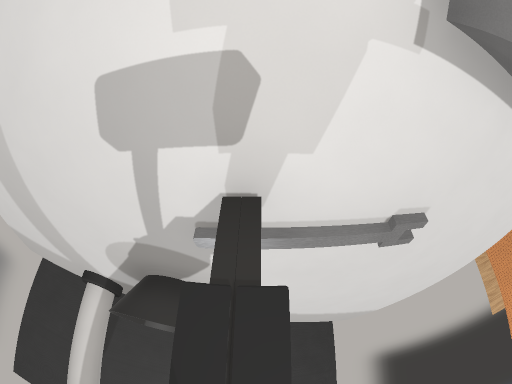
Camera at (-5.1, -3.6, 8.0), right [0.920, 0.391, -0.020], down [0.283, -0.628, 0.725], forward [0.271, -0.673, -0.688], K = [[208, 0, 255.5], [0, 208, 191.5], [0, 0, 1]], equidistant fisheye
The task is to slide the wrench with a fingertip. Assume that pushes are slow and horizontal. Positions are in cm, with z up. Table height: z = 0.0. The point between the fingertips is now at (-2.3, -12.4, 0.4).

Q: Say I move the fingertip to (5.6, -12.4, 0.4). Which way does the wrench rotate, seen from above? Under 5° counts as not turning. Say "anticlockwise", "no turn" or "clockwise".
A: no turn

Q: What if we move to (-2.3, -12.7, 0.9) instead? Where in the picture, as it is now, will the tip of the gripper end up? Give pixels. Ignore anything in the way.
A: (240, 215)
